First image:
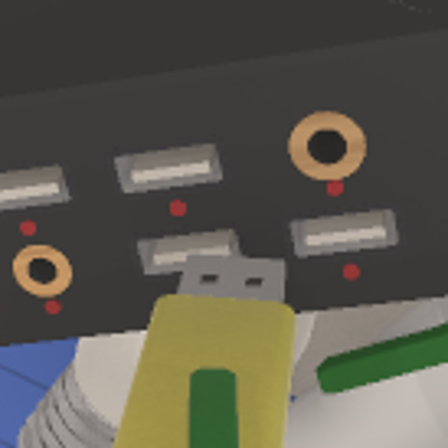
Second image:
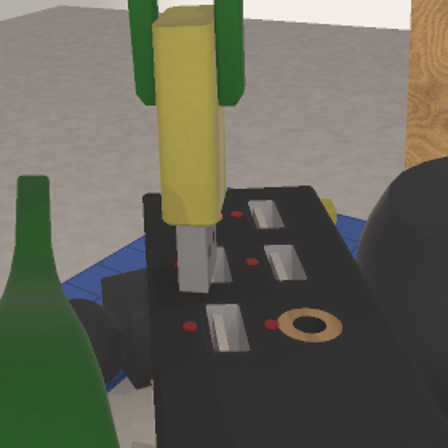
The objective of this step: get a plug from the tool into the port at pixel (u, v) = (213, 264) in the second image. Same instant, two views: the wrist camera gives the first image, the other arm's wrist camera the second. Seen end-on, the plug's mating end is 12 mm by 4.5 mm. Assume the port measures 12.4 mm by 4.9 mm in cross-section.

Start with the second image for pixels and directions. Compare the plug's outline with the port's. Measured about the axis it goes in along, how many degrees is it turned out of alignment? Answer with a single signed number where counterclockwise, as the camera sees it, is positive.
-13 degrees

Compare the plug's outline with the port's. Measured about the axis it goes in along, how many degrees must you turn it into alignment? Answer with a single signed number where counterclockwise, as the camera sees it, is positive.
+13 degrees

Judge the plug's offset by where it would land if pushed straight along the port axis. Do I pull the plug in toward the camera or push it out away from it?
Push it out away from the camera, 5.7 mm.

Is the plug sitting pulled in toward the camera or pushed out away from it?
Pulled in toward the camera, 5.7 mm.
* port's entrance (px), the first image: (189, 252)
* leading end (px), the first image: (236, 271)
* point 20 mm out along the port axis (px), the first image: (163, 345)
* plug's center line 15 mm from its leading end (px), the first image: (222, 341)
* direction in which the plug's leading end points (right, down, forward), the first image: [0.12, -0.44, 0.89]
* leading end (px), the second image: (198, 274)
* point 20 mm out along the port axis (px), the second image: (209, 152)
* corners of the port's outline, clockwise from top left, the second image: (194, 248), (223, 246), (232, 282), (201, 283)
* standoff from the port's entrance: 1.2 mm
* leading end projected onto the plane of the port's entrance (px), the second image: (198, 281)
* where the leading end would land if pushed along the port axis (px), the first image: (237, 266)
